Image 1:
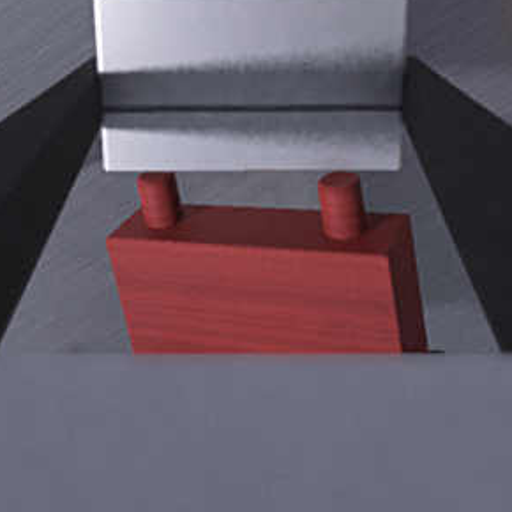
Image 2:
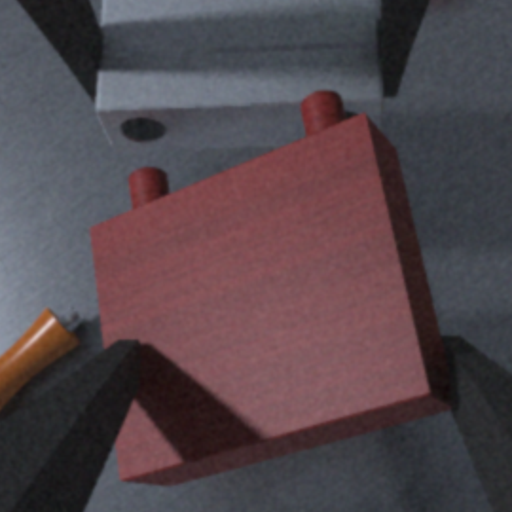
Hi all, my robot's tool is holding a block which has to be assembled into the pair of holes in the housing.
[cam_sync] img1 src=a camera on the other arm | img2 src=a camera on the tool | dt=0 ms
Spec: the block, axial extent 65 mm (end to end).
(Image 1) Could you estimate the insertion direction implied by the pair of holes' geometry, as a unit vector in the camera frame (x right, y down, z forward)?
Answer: [-0.01, -0.96, -0.27]
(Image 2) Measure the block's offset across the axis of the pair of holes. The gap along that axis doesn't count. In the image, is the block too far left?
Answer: Yes
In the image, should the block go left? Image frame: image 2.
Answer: No
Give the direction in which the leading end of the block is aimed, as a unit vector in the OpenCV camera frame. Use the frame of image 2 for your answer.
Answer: [-0.18, -0.94, 0.29]
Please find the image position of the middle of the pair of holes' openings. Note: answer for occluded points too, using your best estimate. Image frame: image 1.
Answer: (252, 155)
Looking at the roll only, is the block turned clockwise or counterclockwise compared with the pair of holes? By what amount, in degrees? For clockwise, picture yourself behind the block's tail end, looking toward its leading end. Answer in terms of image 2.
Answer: counterclockwise, 24°
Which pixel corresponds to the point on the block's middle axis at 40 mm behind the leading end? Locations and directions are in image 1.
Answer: (274, 344)
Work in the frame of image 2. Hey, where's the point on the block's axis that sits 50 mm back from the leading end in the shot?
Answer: (271, 369)
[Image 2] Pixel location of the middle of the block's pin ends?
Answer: (230, 139)
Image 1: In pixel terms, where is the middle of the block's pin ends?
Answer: (241, 176)
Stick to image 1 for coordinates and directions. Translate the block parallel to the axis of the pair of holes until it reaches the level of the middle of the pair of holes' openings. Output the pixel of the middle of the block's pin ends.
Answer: (241, 158)
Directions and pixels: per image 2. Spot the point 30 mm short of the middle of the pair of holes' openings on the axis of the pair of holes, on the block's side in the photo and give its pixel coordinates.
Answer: (241, 260)
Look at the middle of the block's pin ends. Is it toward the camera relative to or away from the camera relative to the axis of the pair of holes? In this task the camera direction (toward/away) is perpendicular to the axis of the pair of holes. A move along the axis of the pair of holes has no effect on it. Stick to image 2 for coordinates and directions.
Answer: toward
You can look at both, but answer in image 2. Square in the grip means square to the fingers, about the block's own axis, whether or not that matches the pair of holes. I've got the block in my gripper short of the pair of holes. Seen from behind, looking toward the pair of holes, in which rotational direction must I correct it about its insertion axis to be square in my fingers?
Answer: Clockwise
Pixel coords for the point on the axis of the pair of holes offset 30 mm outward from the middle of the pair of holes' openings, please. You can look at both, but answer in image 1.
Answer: (253, 286)
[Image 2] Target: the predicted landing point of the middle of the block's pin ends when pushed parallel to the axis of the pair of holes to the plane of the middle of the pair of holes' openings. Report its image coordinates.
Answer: (230, 123)
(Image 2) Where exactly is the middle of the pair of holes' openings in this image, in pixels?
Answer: (242, 127)
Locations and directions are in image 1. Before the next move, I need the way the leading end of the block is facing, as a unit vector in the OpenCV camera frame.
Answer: [-0.18, -0.95, -0.27]
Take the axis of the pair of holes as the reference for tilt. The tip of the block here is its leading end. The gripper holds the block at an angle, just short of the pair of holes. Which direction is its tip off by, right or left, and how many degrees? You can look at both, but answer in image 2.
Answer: Left, 10 degrees
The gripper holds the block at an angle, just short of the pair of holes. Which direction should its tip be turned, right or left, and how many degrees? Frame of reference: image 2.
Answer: Right, 10 degrees
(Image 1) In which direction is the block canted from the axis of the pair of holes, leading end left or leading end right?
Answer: left
